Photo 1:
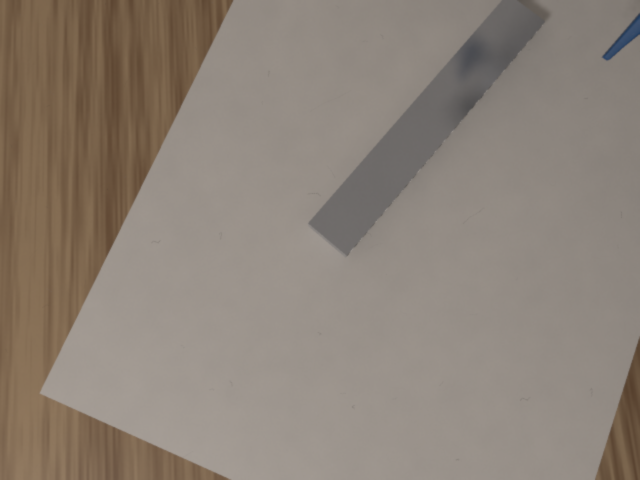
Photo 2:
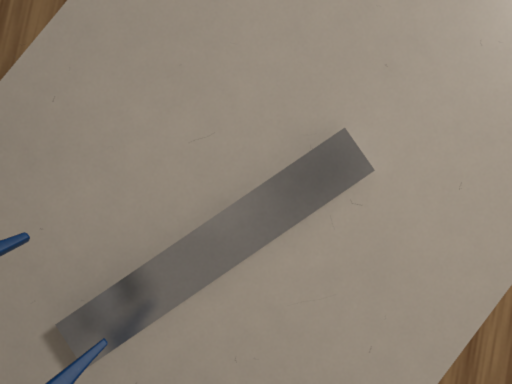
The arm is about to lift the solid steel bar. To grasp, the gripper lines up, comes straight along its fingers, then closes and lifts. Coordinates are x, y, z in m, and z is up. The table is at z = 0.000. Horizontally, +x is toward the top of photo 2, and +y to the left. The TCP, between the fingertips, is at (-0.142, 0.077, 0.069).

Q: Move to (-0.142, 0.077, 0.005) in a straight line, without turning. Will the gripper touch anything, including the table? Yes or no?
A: Yes
